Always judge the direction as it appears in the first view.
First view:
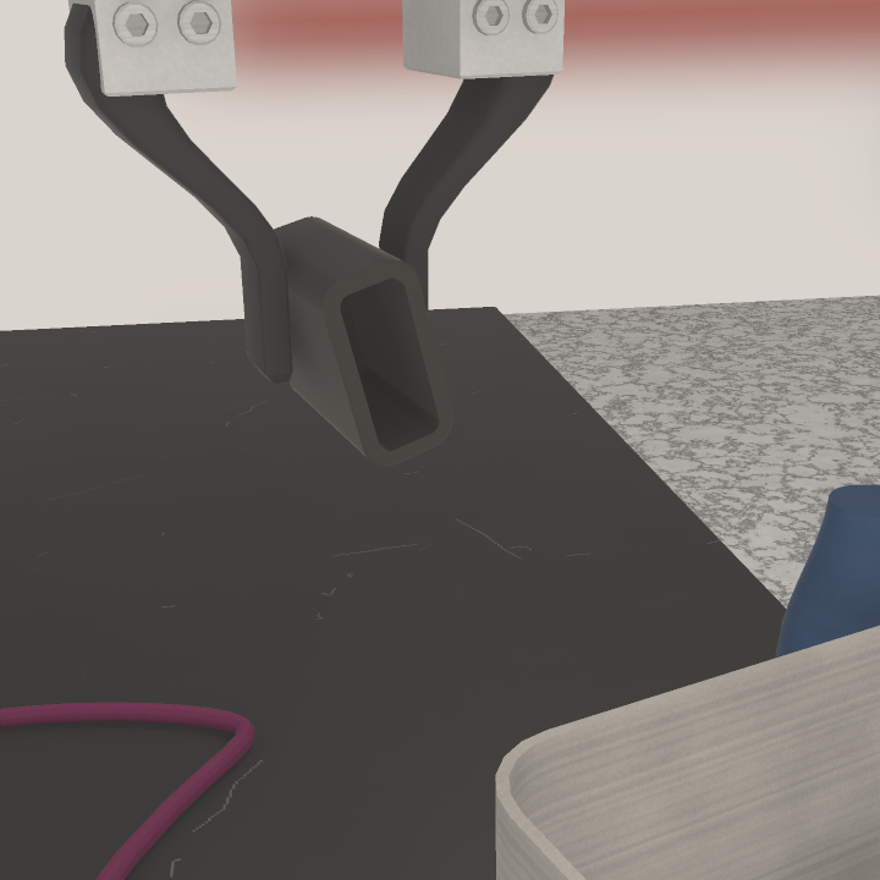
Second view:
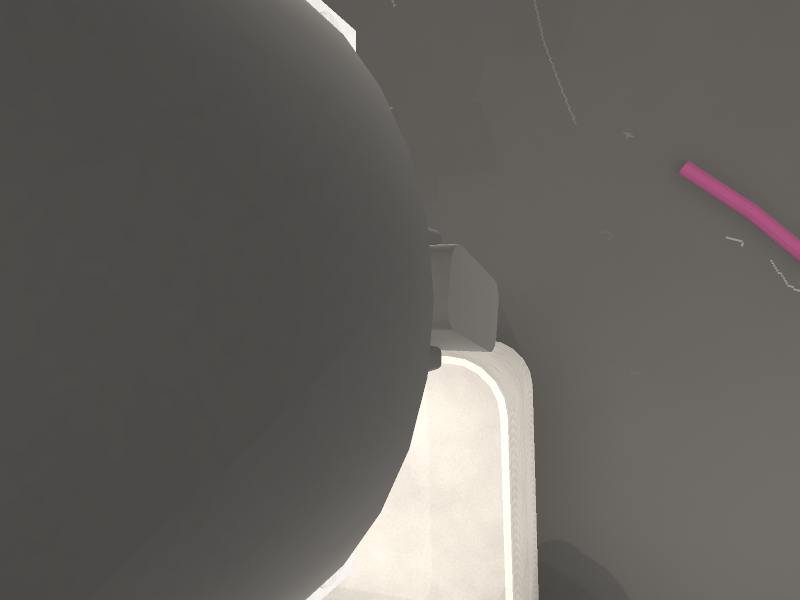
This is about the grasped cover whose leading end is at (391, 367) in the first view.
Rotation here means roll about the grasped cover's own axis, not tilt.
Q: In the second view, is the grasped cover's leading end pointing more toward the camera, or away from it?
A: Away
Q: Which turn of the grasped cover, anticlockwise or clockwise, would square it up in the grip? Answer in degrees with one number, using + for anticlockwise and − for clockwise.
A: -14
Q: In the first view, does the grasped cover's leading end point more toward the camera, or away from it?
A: Toward
